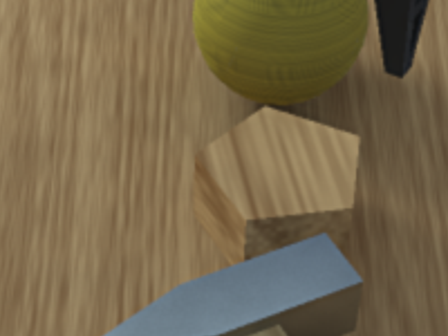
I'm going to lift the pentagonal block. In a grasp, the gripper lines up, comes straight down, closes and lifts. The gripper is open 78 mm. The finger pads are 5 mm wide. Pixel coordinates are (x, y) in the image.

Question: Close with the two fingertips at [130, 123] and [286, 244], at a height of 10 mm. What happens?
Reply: A finger hits the pentagonal block on the way in.
